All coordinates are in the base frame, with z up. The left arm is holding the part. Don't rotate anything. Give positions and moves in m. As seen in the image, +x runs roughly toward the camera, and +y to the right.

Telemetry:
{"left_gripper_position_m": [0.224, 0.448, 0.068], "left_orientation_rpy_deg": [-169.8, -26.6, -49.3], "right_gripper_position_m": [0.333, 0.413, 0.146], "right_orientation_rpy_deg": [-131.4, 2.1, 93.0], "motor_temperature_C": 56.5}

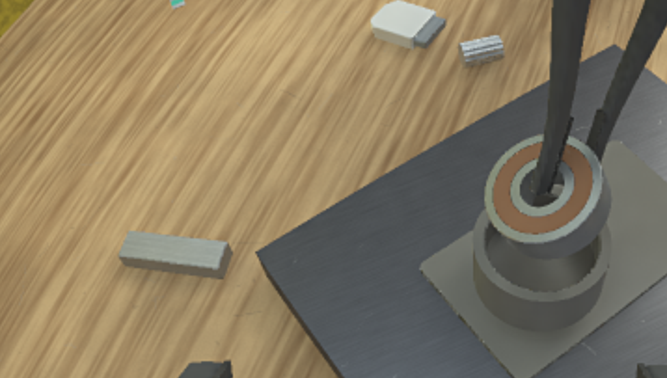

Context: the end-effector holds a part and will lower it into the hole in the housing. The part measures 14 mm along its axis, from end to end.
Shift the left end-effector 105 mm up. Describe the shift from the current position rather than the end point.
[0.000, 0.000, 0.105]

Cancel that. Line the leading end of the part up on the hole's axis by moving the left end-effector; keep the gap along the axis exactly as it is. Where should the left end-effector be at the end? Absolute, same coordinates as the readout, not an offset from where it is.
[0.228, 0.445, 0.068]

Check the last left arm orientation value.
[-169.8, -26.6, -49.3]
